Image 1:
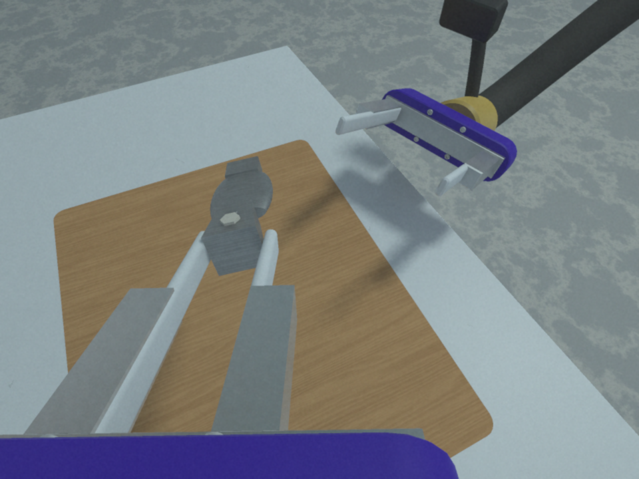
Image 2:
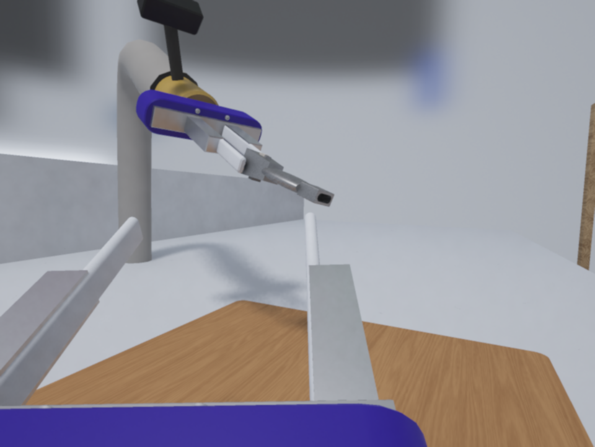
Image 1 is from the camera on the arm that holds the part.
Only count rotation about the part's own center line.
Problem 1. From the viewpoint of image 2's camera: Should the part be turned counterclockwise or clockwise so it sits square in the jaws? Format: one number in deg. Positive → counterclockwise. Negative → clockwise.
9
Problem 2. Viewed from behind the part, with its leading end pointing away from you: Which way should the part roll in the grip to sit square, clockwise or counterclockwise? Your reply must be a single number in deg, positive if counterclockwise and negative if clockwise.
-9
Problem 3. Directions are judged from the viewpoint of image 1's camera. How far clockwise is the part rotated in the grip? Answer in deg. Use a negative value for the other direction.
-9
